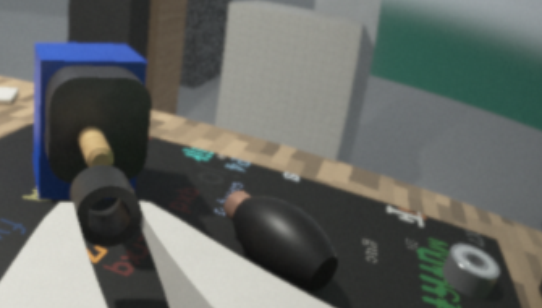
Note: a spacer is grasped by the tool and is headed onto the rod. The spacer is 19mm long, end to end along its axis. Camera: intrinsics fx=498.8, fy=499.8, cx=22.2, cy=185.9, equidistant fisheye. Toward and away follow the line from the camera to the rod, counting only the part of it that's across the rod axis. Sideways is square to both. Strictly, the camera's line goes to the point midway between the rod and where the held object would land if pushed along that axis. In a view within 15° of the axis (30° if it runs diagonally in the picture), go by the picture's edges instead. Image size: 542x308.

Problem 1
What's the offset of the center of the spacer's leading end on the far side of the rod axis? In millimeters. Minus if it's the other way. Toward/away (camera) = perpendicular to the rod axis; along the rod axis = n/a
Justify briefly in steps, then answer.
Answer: Leading end at (100, 193), rod at (101, 161)
Gap along the axis ≈ 21.0 mm
Pushed straight on, it lands at (90, 168)
Its miss has a component of 2.4 px further from the camera
Scale that way ≈ 2.31 px/mm
Offset = 2.4 / 2.31 = 1.0 mm
Answer: 1.0

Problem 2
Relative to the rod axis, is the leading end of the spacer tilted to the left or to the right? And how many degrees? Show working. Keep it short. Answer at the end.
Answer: Leading end at (100, 193)
10 mm back along its center line: (104, 205)
If it were straight, that would be at (105, 207)
The difference has a component of 0.1 px to the left
At about 2.99 px/mm, that's 0.1 / 2.99 = 0.0 mm
Its rear end leans asin(0.0 / 10) = 0° that way
Answer: 0 deg
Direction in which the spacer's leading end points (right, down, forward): [0.00, -0.38, 0.93]
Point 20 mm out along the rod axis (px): (111, 184)
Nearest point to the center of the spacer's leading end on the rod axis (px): (111, 186)
